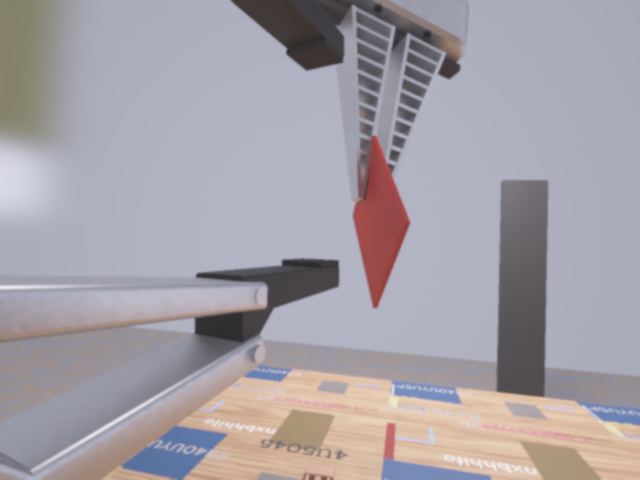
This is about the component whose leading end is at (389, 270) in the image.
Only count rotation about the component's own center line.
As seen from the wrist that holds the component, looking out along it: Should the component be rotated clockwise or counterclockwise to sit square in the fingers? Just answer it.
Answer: counterclockwise

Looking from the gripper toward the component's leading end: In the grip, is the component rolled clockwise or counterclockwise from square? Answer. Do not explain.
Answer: clockwise

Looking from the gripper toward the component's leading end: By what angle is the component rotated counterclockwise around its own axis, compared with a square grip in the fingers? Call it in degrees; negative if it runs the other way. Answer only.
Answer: -16

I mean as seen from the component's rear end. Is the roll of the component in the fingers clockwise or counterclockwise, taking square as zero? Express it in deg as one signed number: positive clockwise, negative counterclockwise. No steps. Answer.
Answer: 16

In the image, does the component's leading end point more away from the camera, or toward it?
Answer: toward
